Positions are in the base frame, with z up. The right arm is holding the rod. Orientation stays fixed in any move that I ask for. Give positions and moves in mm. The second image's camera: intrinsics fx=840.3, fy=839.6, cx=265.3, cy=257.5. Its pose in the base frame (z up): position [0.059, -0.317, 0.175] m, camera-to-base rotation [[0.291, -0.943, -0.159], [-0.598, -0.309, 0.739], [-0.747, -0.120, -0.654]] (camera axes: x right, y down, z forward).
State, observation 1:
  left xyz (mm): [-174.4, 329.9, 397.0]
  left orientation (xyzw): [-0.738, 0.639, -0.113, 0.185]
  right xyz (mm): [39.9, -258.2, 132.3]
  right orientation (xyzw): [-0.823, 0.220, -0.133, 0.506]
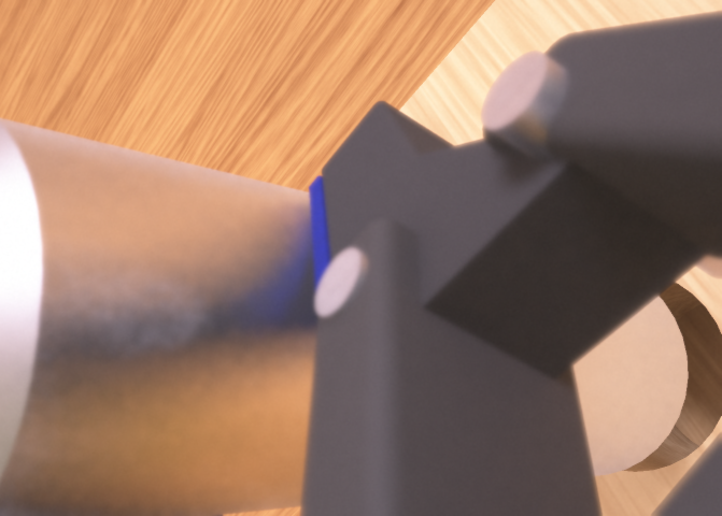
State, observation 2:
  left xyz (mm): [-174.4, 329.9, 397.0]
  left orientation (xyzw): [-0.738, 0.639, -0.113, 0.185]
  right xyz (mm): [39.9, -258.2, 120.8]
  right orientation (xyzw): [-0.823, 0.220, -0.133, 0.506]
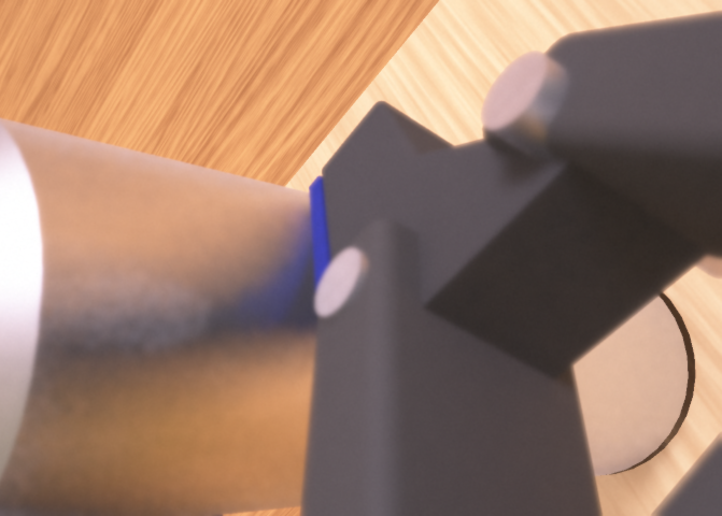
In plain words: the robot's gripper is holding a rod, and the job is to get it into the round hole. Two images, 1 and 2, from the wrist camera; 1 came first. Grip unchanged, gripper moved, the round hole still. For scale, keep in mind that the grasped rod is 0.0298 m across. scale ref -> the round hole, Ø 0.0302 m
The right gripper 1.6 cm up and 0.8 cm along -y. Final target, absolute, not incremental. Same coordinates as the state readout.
[39.9, -266.2, 136.8]
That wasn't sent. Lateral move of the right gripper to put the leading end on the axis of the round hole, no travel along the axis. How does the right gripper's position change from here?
[0.1, 0.2, 0.0]
